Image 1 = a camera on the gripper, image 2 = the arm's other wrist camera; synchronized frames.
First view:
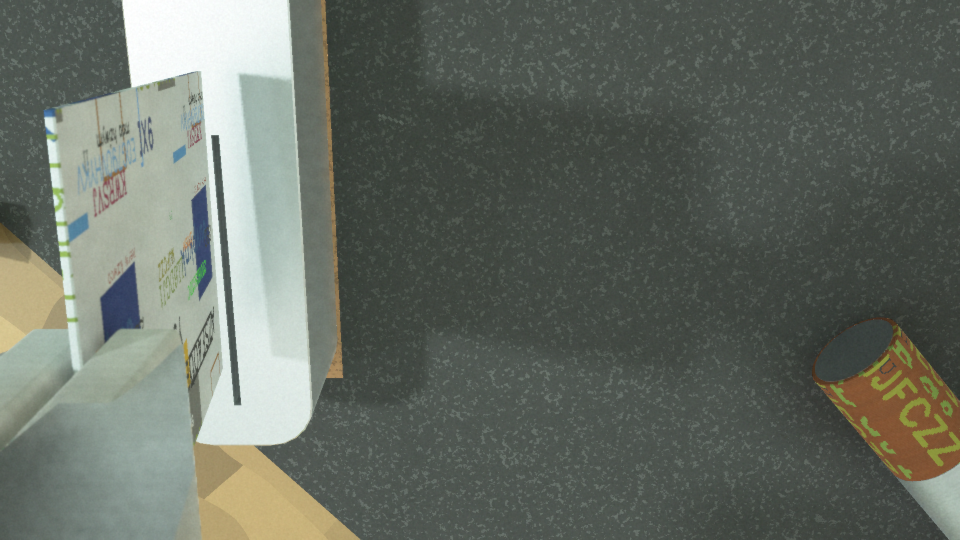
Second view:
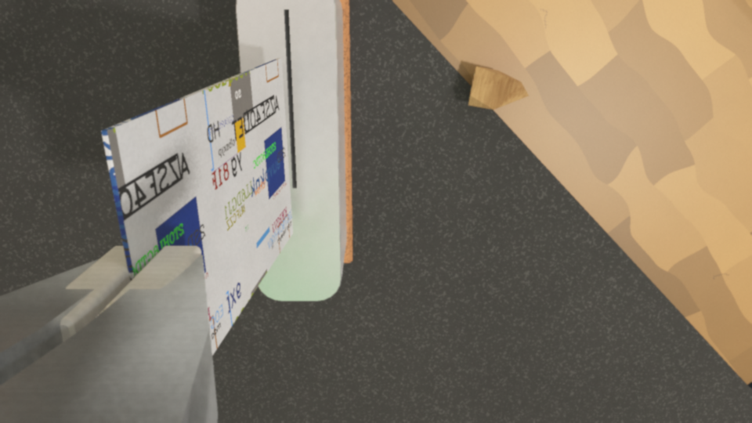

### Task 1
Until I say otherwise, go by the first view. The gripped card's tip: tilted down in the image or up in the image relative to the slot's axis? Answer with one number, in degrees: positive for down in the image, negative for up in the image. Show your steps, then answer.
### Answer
Tip at (210, 225)
50 mm back along its center line: (156, 300)
If it were straight, that would be at (106, 326)
The difference has a component of 24.2 px up in the image
At about 7.35 px/mm, that's 24.2 / 7.35 = 3.3 mm
Its rear end leans asin(3.3 / 50) = 4° that way, so its tip points down in the image
Final answer: +4

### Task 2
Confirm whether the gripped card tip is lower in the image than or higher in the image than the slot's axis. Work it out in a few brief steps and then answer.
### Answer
Tip at (210, 225), slot at (226, 276)
Gap along the axis ≈ 9.8 mm
Pushed straight in, it lands at (224, 211)
Its miss has a component of 64.7 px up in the image
Scale that way ≈ 5.07 px/mm
Offset = 64.7 / 5.07 = 12.8 mm
Final answer: Higher

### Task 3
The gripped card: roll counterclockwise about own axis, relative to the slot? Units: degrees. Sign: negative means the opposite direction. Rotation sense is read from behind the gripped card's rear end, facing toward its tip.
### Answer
0

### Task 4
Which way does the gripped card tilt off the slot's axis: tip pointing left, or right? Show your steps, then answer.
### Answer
Tip at (210, 225)
50 mm back along its center line: (156, 300)
If it were straight, that would be at (106, 326)
The difference has a component of 51.5 px right
At about 7.77 px/mm, that's 51.5 / 7.77 = 6.6 mm
Its rear end leans asin(6.6 / 50) = 8° that way, so its tip points left
Final answer: Left
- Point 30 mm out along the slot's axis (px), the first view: (180, 333)
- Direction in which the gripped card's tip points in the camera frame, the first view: [-0.13, -0.24, 0.96]
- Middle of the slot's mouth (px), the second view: (290, 103)
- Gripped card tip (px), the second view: (286, 150)
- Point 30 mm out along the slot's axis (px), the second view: (273, 118)
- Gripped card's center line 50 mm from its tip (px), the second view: (222, 213)
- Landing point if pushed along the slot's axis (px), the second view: (291, 144)

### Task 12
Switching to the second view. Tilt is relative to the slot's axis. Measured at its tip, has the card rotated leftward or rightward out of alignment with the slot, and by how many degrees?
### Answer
Rightward, 8°

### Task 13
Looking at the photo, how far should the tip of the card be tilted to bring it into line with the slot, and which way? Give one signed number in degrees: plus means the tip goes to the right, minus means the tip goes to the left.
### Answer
-8°
